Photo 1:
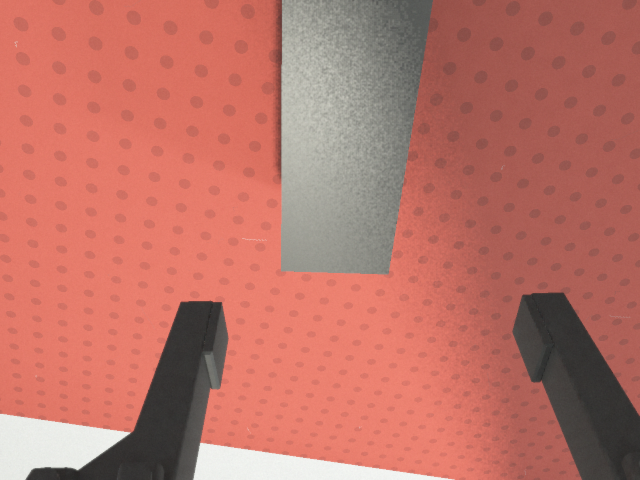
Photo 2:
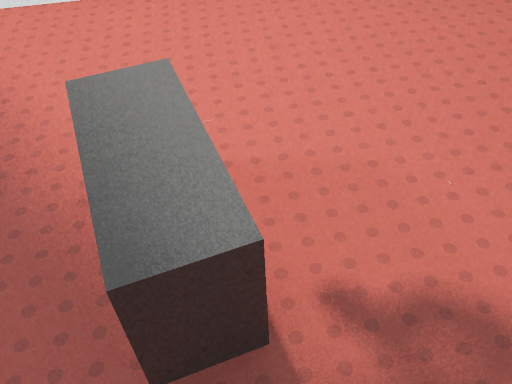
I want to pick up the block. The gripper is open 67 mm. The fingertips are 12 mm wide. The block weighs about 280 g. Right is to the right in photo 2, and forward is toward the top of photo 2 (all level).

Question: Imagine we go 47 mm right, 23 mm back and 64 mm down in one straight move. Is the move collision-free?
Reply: Yes.
